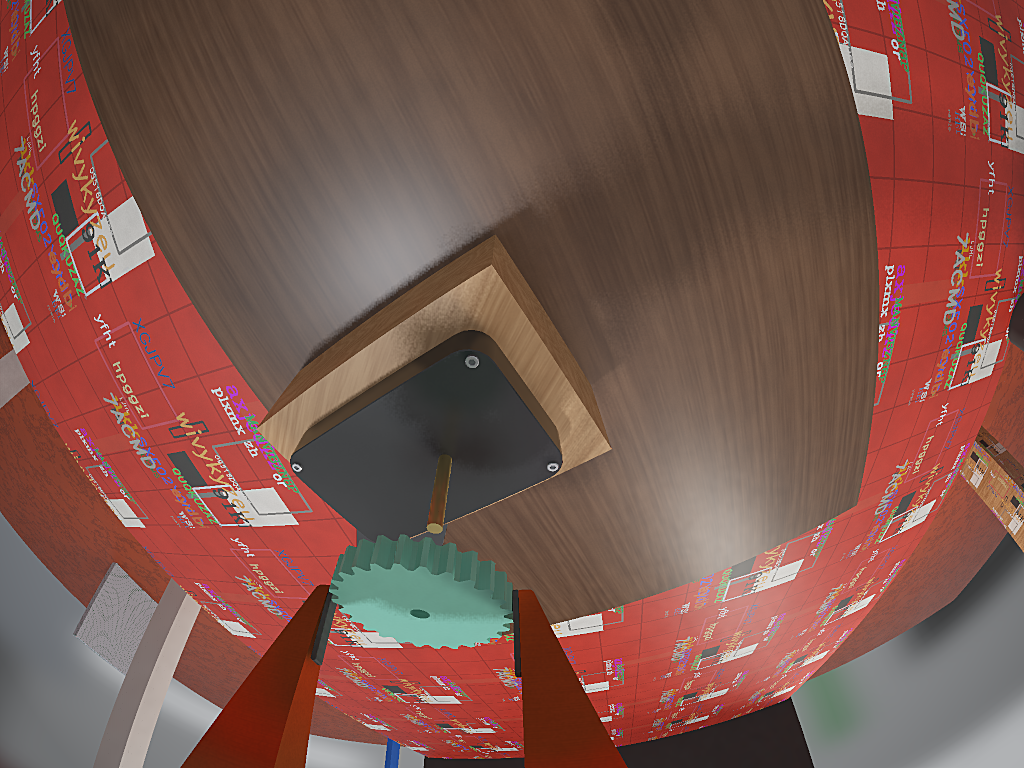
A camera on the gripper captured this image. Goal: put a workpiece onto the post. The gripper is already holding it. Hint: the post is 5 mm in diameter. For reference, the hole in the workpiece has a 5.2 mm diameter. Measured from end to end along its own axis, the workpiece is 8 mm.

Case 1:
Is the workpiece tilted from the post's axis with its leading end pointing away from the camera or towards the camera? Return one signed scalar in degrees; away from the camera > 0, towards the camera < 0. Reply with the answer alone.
-2
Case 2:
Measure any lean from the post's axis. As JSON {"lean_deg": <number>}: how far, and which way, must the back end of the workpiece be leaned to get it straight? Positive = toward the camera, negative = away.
{"lean_deg": 2}
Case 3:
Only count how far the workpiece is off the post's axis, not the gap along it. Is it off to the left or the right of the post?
left
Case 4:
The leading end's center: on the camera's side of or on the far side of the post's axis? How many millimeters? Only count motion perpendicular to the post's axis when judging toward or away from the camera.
Camera's side, 3.1 mm
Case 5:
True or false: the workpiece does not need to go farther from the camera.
False
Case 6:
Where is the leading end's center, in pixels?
(423, 587)
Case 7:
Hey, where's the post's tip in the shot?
(434, 528)
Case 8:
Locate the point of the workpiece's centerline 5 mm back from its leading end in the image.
(421, 603)
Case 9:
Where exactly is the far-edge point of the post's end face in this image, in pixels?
(433, 533)
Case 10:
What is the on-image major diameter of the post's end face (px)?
16 px
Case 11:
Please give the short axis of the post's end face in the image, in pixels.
10 px
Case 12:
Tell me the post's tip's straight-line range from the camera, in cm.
13.6 cm
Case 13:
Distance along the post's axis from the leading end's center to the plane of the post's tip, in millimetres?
24.0 mm
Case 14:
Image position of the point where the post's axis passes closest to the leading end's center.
(425, 594)
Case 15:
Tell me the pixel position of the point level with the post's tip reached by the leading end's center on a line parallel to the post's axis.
(433, 521)
